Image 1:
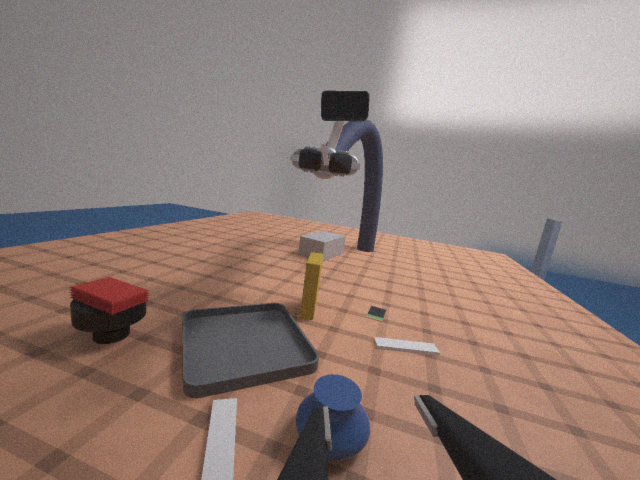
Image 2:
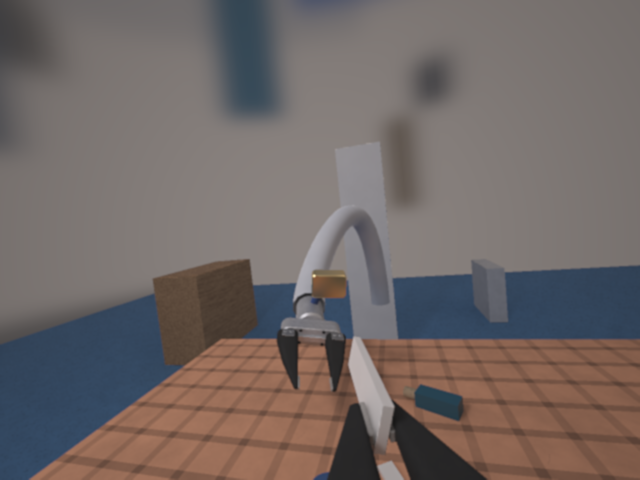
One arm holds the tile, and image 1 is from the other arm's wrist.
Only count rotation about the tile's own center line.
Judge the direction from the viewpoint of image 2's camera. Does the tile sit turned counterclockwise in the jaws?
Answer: No
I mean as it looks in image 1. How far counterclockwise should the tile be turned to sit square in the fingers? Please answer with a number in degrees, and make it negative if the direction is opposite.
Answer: -17
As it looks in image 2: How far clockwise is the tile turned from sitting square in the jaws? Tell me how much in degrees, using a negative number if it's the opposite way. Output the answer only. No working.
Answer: 17
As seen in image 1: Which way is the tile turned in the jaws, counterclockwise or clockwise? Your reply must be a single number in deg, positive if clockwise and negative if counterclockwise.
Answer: -17
